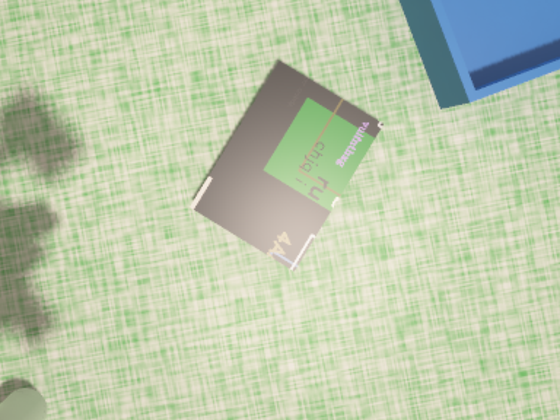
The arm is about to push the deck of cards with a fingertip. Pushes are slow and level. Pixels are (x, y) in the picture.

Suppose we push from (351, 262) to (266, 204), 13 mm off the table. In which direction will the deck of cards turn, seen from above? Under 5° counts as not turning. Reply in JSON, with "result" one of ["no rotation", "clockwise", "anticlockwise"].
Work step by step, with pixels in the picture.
In the picture, it goes mostly left.
The center of mass is at (286, 165).
The push's line passes below the center of mass.
Pushing left, below the center of mass, turns it clockwise.
Answer: {"result": "clockwise"}
